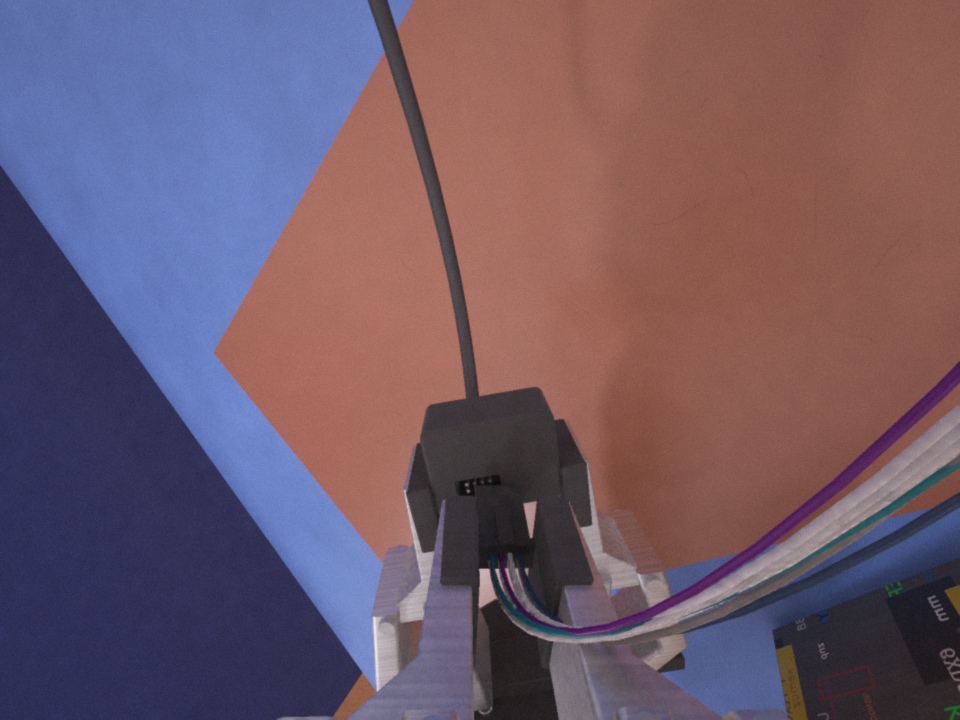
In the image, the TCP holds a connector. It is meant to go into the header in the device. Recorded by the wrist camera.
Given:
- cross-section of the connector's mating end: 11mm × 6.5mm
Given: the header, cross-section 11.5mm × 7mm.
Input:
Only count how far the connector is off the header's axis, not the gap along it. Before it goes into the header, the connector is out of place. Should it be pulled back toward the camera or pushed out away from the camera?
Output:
Pulled back

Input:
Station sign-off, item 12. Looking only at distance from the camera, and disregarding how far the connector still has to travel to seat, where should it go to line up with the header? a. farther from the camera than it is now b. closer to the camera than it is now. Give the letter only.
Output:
b

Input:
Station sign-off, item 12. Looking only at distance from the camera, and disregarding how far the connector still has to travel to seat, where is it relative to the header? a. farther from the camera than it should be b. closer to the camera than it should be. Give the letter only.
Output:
a

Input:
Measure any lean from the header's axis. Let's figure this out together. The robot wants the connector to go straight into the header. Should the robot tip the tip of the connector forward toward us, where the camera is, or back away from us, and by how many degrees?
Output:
Back away from us, 8 degrees.

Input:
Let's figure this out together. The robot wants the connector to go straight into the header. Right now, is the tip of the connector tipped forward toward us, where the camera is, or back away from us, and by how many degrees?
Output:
Forward toward us, 8 degrees.

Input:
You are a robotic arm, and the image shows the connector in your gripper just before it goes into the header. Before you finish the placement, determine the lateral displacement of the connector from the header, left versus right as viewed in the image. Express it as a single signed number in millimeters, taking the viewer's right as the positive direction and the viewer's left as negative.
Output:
+4.4 mm

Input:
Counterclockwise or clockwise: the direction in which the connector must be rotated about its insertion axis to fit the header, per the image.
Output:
counterclockwise
